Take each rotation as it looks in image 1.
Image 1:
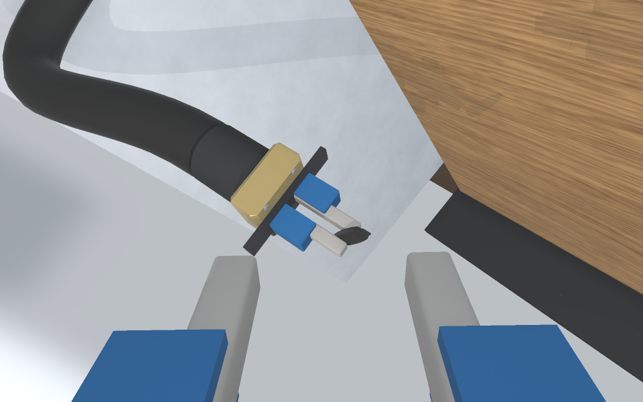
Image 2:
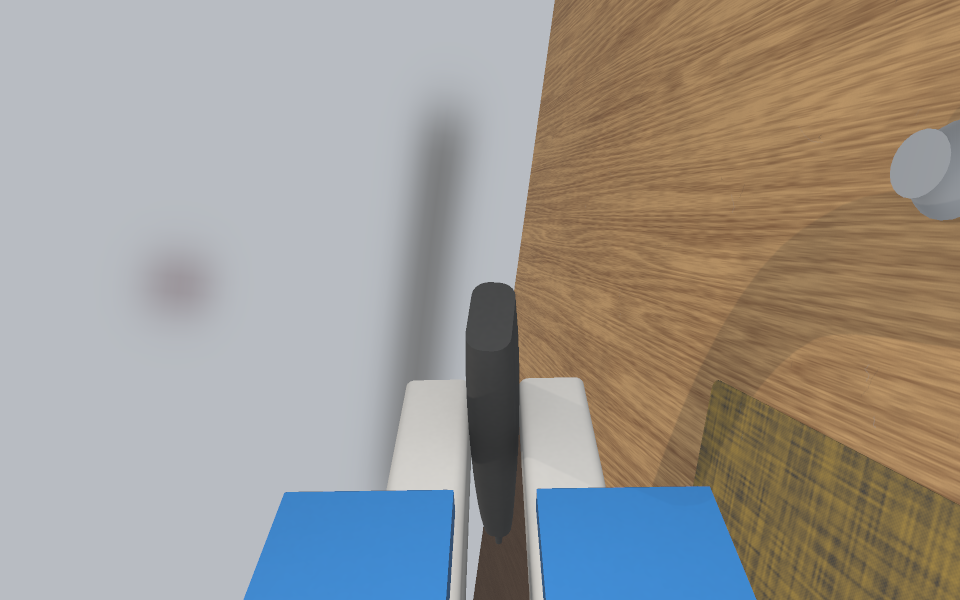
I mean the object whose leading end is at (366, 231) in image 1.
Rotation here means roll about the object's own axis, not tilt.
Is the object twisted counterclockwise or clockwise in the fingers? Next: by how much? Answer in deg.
6° counterclockwise
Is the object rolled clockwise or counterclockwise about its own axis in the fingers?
Counterclockwise
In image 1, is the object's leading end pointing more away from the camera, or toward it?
Toward
